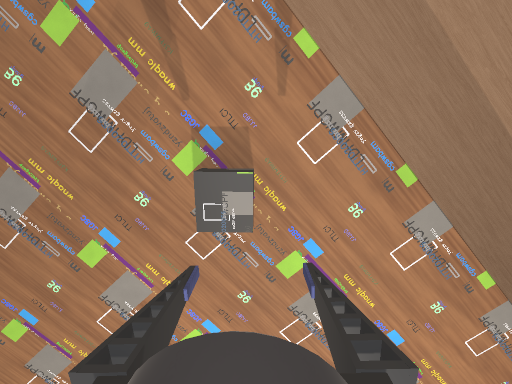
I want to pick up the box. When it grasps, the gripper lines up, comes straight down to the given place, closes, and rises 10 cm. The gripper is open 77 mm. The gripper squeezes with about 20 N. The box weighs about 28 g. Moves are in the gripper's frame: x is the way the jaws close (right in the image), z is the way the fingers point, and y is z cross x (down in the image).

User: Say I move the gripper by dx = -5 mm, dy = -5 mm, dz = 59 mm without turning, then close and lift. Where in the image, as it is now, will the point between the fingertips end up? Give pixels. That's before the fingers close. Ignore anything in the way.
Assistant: [248, 230]

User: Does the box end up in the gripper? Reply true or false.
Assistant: false

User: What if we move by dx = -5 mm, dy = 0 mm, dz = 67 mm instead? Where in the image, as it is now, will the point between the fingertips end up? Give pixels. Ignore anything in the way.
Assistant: [248, 232]

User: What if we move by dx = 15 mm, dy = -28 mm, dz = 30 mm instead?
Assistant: [268, 218]

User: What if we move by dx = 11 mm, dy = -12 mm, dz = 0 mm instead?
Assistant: [265, 254]

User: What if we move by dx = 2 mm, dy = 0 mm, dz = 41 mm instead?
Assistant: [254, 243]
